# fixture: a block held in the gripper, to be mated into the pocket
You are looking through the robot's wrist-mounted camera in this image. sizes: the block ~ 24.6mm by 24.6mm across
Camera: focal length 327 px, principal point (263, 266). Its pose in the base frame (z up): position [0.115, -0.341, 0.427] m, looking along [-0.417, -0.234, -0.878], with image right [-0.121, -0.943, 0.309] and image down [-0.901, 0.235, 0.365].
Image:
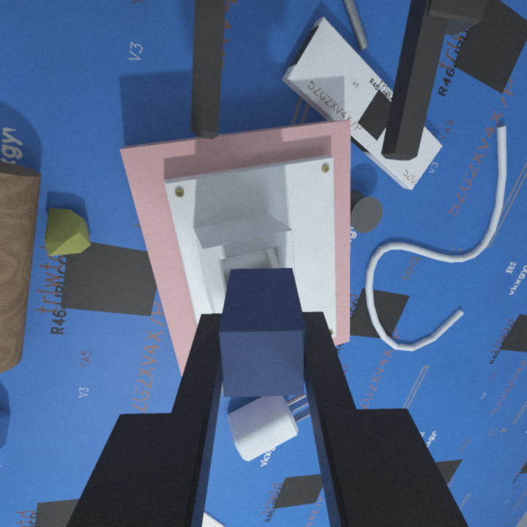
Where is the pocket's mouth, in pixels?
(254, 280)
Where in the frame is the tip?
(261, 295)
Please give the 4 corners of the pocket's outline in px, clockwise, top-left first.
(221, 260), (278, 247), (283, 298), (230, 312)
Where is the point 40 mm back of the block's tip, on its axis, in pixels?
(263, 358)
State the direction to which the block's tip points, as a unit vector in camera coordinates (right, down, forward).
[-0.01, -0.40, 0.92]
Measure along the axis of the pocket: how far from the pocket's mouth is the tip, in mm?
12.3 mm
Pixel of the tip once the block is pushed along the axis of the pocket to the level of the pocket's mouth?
(253, 282)
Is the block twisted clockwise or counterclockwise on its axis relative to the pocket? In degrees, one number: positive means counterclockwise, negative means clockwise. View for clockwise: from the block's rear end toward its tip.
-5
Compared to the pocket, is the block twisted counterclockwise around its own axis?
no
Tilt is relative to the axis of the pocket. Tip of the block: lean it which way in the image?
Left
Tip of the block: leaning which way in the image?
Right
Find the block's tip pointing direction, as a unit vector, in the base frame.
[-0.02, -0.30, -0.95]
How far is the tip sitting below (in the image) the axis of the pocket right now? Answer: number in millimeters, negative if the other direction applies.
1.2
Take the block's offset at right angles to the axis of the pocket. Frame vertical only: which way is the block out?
Toward the bottom
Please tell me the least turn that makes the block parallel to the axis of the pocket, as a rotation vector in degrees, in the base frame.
[17, -1, 0]
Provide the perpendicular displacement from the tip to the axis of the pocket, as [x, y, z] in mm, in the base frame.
[1.2, -0.6, 0.0]
